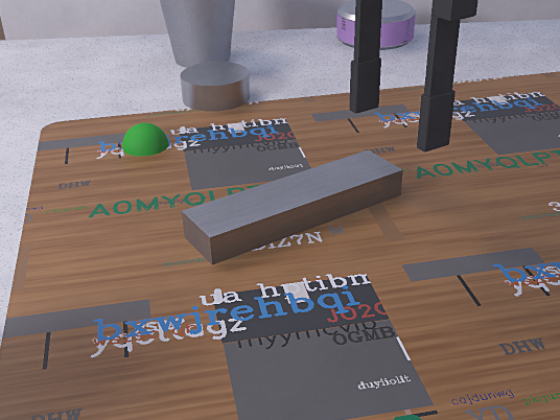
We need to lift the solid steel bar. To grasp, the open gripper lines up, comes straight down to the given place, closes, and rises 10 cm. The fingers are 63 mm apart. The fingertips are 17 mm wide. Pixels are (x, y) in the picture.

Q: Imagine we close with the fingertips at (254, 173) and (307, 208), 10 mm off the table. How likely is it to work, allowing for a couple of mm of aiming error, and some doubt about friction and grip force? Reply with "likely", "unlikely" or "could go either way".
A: unlikely
